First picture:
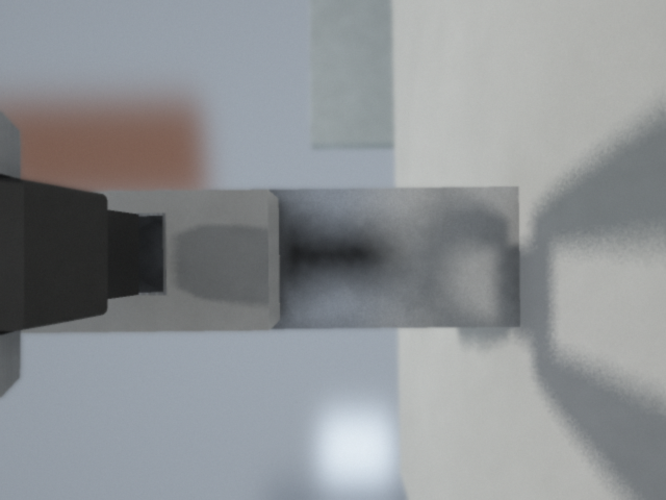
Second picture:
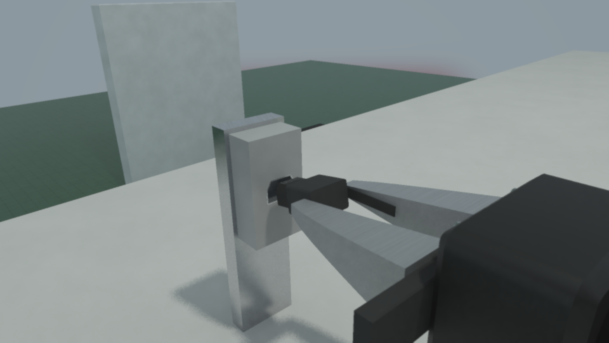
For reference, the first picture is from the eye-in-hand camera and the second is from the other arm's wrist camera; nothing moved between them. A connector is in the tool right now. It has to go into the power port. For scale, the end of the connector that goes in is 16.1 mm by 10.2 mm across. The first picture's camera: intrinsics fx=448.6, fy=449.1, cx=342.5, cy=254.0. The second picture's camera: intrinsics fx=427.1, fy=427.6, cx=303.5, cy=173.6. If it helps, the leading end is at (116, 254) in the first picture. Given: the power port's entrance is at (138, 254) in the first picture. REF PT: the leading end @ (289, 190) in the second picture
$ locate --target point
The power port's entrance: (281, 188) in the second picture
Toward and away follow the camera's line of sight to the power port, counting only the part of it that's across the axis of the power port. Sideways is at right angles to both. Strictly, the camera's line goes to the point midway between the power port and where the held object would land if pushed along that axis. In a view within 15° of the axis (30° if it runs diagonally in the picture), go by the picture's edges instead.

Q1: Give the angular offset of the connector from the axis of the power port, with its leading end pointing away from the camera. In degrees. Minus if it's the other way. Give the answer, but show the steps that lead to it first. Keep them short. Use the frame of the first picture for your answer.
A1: If it were straight, the connector would be seen about 27° from end-on
It's seen about 36° from end-on
Its back end leans 36 - 27 = 9° away from the camera, so its leading end points towards the camera
Final answer: -9

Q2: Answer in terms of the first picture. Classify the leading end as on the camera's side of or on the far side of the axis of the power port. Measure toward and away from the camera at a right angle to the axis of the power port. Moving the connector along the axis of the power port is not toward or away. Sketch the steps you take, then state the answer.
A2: The first picture: leading end at (116, 254), power port at (138, 254)
The second picture: leading end at (289, 190), power port at (281, 188)
Let g be the gap along the axis, d the offset away from the first picture's camera, and s the offset downward in the first picture
s ≈ 0.0 mm
In the first picture it looks 4.0 mm out along the axis: 0.41 g + 0.91 d = 4.0
In the second picture it looks 3.8 mm out along the axis: 0.68 g - 0.43 d - 0.59 s = 3.8
Solving: g = 6.5 mm, d = 1.5 mm
Final answer: far side
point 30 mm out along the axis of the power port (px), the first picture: (47, 254)
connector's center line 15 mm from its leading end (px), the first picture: (58, 254)
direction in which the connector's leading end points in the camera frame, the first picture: [0.16, 0.00, 0.99]
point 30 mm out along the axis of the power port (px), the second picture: (323, 209)
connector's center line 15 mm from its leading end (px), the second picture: (309, 194)
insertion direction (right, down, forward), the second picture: [-0.65, -0.27, 0.70]
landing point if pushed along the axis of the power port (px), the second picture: (281, 186)
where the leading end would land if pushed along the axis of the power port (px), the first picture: (132, 254)

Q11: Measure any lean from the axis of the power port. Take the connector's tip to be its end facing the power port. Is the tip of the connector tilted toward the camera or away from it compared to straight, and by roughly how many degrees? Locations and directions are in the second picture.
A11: Away from the camera, 6°

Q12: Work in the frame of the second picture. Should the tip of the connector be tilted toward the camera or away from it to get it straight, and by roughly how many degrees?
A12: Toward the camera, 6°

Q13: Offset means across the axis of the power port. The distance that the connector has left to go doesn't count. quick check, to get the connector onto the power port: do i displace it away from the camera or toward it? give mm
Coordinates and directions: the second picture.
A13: away from the camera, 0.9 mm
